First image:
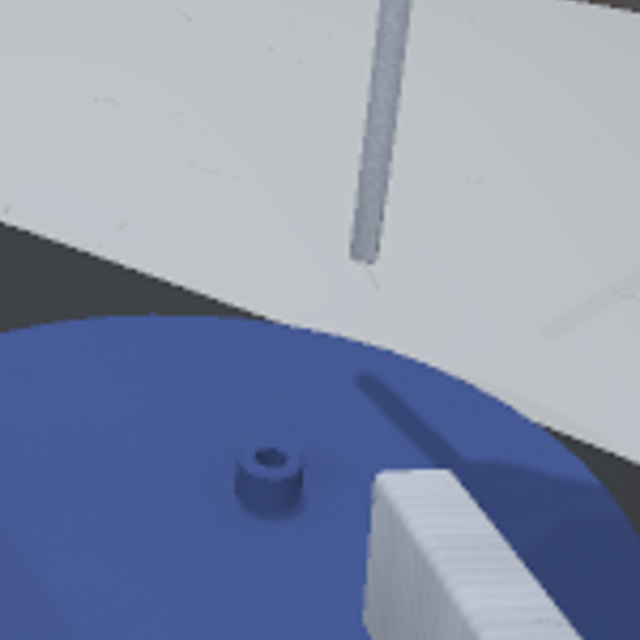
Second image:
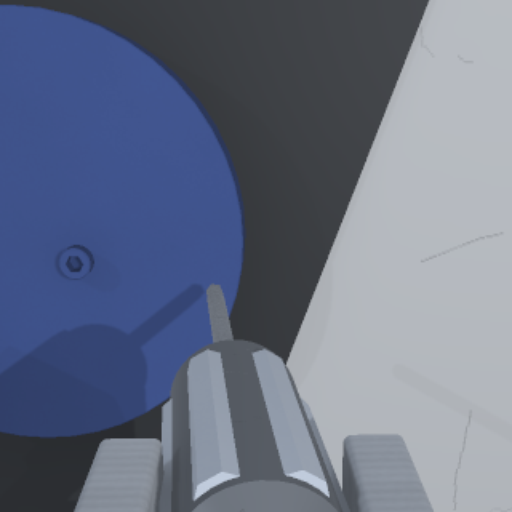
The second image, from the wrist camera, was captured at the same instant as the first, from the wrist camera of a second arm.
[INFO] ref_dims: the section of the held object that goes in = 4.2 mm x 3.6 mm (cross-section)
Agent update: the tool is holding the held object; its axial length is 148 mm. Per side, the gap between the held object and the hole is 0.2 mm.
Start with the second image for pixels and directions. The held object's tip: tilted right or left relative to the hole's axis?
Left
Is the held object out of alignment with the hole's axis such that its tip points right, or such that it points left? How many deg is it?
Left, 6°
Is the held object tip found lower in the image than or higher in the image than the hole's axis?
Lower
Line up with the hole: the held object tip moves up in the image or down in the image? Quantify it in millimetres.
Up, 5 mm
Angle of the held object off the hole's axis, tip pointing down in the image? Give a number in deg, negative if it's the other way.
0
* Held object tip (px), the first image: [363, 259]
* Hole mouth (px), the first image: [271, 457]
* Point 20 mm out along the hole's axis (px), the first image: [285, 312]
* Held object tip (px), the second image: [214, 291]
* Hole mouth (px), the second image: [74, 264]
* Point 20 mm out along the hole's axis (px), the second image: [57, 280]
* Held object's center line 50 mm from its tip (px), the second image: [223, 344]
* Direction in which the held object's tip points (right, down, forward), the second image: [-0.14, -0.37, 0.92]
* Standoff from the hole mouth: 11 mm
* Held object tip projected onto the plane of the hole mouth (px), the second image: [217, 282]
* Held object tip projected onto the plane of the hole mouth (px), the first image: [354, 326]
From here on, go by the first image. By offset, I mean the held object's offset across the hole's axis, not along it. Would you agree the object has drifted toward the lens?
No
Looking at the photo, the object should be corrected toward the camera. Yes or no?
Yes
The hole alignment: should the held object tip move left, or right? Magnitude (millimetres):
Left, 9 mm
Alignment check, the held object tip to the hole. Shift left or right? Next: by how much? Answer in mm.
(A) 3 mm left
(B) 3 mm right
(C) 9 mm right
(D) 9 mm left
D
